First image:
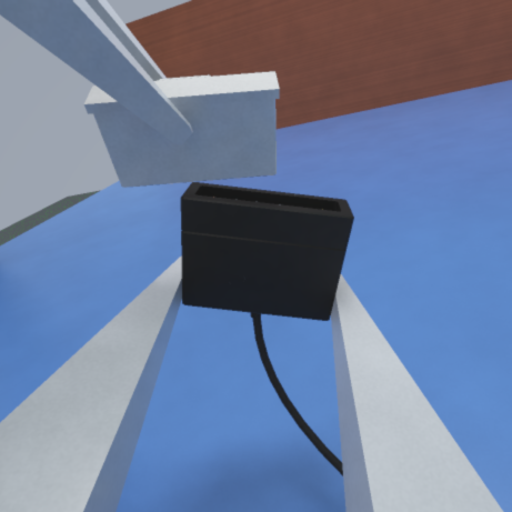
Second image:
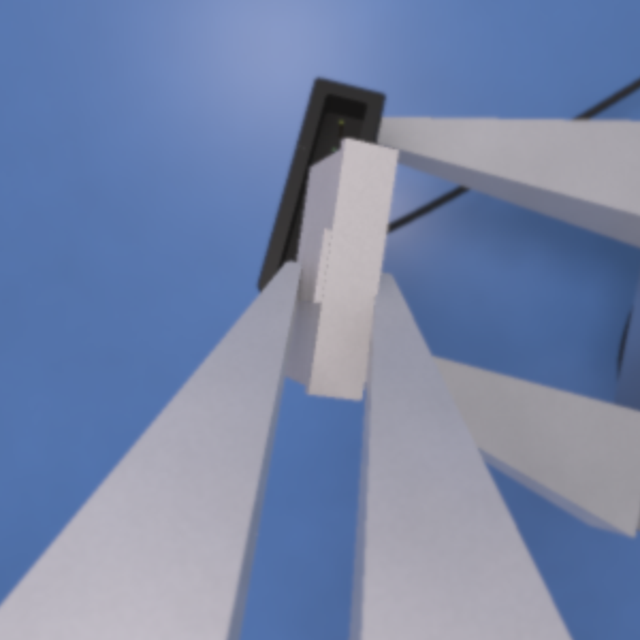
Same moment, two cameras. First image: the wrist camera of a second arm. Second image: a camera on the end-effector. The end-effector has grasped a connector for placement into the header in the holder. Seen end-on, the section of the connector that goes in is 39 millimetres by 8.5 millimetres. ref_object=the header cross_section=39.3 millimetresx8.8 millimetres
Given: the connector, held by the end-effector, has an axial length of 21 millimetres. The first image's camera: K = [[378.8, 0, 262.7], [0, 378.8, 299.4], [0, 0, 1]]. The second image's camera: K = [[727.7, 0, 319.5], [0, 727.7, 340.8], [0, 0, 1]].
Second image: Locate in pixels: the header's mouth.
[322, 188]

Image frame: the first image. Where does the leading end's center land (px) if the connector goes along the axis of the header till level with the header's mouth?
[199, 194]

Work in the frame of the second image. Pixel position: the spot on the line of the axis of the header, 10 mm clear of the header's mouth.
[323, 169]

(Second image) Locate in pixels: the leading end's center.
[317, 274]

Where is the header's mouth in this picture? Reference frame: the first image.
[268, 198]

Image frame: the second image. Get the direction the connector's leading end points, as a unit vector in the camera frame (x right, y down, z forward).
[-0.29, -0.07, 0.96]

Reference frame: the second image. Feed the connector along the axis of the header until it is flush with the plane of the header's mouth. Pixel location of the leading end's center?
[317, 281]

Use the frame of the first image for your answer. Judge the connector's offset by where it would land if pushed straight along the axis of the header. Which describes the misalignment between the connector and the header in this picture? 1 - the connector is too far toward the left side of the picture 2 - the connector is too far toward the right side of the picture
1

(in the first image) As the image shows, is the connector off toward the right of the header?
No

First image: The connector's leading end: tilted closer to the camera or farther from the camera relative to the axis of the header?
farther

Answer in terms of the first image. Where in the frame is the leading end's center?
[199, 172]

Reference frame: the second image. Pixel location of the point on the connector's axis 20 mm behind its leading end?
[352, 271]

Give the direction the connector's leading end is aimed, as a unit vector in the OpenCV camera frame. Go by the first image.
[0.04, 0.62, 0.78]

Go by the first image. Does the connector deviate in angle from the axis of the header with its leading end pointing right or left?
right

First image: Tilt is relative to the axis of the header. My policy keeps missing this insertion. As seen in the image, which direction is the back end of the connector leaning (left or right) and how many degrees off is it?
Left, 9 degrees

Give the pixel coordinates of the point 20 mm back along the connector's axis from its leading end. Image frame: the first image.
[183, 90]

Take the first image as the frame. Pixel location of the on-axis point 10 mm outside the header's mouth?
[273, 160]

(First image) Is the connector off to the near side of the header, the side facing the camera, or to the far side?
near

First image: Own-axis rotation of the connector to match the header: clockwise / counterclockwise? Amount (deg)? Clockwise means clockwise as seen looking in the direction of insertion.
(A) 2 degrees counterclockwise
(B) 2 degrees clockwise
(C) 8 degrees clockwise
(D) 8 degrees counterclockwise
C

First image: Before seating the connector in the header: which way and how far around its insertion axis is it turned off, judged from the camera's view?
counterclockwise 8°
